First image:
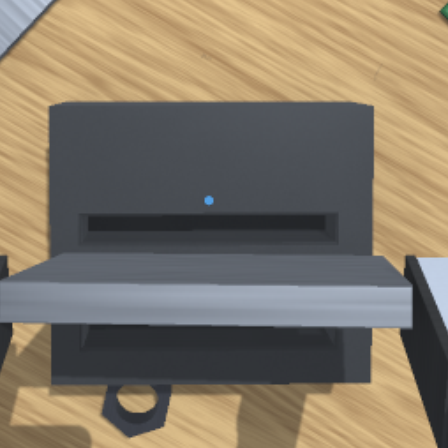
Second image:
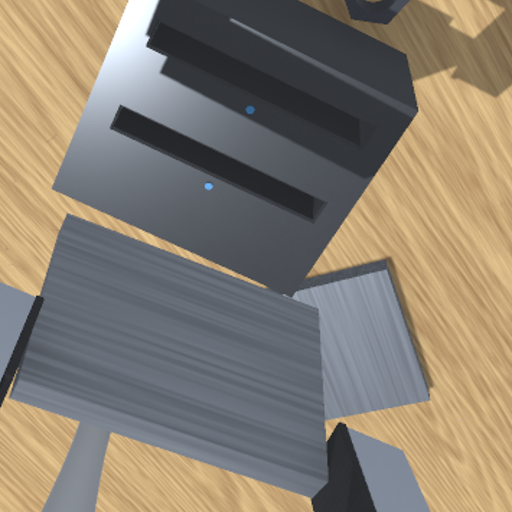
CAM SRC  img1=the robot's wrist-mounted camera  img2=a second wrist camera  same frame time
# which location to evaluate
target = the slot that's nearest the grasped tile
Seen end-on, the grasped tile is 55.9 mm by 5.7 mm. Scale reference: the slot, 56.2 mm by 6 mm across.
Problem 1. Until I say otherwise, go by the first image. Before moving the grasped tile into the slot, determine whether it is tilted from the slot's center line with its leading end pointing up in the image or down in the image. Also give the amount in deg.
down, 5°
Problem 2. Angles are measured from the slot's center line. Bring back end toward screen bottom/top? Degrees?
Toward screen bottom, 5°
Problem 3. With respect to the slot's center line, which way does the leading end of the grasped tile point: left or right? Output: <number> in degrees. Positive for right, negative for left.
6
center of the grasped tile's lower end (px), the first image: [221, 270]
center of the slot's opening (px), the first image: [208, 229]
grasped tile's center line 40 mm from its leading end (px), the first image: [204, 301]
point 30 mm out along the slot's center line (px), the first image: [212, 252]
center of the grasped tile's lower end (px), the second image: [191, 271]
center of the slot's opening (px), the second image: [219, 165]
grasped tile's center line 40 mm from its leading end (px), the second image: [174, 425]
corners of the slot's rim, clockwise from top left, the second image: [121, 107], [324, 203], [313, 221], [112, 127]
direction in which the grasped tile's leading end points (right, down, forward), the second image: [0.08, -0.66, 0.75]
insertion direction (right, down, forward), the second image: [0.14, -0.56, 0.82]
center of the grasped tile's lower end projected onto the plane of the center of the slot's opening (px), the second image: [215, 163]
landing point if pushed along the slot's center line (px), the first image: [214, 229]
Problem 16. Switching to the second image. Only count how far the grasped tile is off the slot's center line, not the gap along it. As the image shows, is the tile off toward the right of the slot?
No
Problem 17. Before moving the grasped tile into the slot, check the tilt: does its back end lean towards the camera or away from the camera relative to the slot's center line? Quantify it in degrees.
away, 6°
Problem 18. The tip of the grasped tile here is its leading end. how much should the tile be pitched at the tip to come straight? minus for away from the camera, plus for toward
-6°
